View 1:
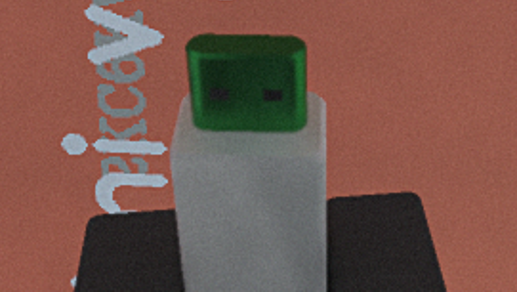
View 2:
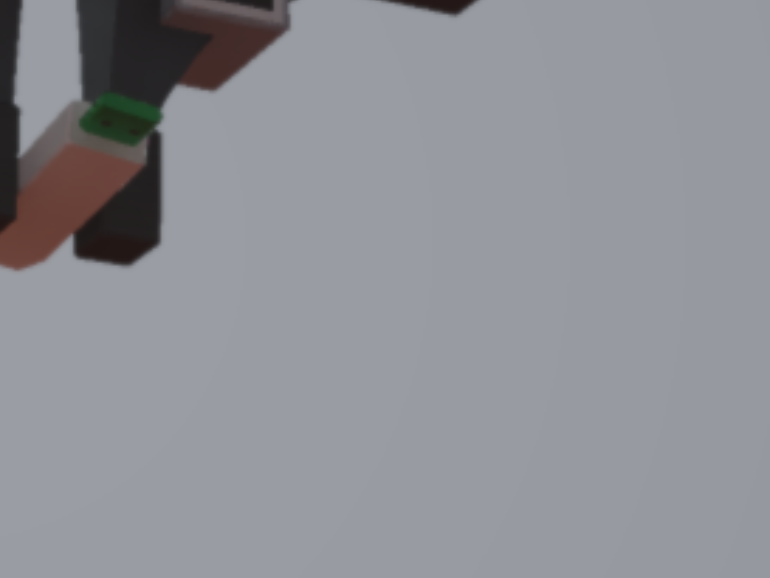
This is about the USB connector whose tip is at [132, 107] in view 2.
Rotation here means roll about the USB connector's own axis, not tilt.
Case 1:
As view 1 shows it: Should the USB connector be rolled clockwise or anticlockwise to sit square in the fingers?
anticlockwise
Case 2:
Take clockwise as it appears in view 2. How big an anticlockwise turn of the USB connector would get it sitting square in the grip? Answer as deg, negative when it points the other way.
+7
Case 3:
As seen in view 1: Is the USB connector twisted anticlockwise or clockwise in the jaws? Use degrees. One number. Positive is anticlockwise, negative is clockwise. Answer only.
-7
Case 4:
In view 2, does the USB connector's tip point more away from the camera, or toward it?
toward
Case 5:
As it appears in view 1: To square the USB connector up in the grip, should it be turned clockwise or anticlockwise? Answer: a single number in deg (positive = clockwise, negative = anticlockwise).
-7
